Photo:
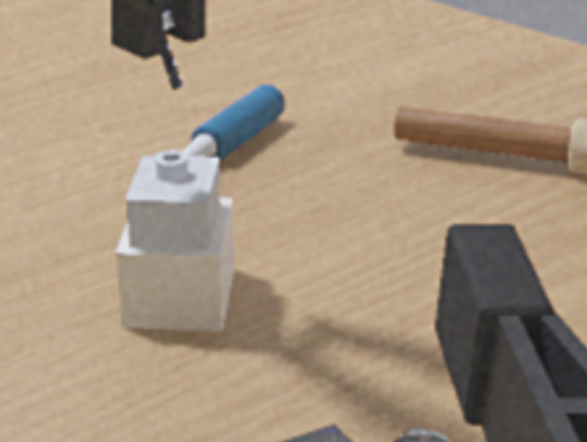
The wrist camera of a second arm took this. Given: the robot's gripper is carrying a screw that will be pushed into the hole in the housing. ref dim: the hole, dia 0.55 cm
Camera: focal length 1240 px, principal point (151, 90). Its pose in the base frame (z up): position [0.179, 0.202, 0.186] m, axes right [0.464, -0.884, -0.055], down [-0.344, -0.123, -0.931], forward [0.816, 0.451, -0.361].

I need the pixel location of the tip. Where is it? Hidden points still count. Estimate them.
(178, 88)
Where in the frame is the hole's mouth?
(171, 157)
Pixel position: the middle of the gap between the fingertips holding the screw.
(158, 42)
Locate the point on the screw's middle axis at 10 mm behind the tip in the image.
(166, 54)
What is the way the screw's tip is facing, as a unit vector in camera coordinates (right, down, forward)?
[0.32, 0.93, 0.20]
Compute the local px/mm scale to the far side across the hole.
1.5
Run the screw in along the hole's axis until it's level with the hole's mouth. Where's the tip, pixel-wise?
(181, 153)
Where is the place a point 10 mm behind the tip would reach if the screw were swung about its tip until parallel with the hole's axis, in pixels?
(176, 54)
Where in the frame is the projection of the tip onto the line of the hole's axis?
(167, 91)
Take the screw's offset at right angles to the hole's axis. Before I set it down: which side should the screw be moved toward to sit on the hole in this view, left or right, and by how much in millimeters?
Left, 2.9 millimeters
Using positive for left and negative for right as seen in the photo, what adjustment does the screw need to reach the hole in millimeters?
+2.9 mm
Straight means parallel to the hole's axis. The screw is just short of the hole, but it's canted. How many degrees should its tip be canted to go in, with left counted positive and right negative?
+16°
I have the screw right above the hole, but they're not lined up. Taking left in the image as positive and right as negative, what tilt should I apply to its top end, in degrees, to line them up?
-16°
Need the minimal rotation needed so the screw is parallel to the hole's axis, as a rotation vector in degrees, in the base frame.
[18, -1, 0]
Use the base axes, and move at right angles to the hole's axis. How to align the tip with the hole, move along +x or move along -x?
-x
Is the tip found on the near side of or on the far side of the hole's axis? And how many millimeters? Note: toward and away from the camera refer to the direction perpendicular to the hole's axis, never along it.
2.2 mm to the far side
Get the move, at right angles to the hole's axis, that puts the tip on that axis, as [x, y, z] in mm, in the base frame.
[-3.3, 1.5, 0.0]
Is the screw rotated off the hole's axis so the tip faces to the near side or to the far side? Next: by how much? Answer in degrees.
Can't tell exactly from this view: somewhere between 14 degrees to the near side and 19 degrees to the far side. A closer look or another angle would help.
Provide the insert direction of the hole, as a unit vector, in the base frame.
[0.00, 0.00, -1.00]
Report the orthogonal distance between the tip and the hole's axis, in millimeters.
3.6
